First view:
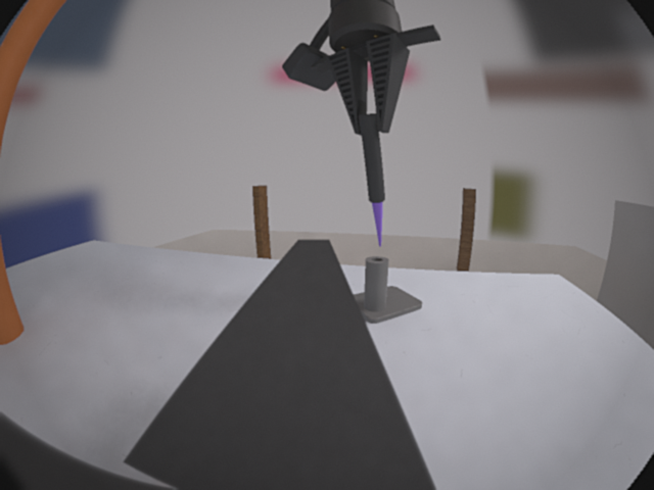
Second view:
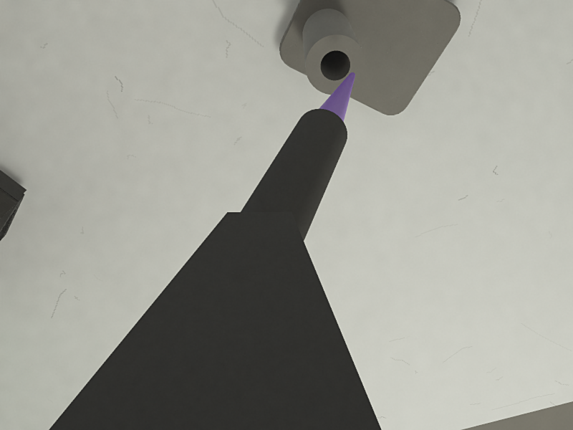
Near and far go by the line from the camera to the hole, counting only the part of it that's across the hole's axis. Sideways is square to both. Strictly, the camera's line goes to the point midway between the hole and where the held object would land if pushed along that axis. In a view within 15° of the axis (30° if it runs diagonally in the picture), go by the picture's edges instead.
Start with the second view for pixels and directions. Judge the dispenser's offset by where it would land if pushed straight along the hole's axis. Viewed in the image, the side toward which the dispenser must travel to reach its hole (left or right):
Left

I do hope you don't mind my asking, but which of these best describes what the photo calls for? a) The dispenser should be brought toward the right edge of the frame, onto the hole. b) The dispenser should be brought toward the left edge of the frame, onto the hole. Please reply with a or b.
b

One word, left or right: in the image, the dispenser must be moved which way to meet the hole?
left

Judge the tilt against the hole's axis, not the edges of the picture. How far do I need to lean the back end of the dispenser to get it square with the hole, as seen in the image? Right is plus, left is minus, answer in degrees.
17°
